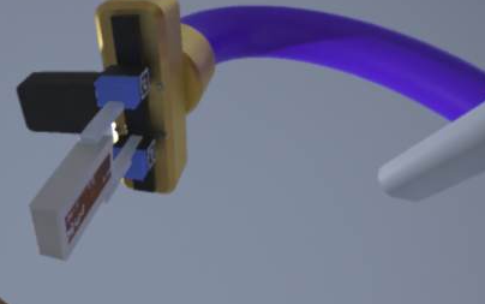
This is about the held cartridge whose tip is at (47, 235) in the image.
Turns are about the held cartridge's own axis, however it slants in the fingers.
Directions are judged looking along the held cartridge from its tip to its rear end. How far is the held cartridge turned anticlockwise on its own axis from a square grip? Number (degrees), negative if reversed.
-6.0
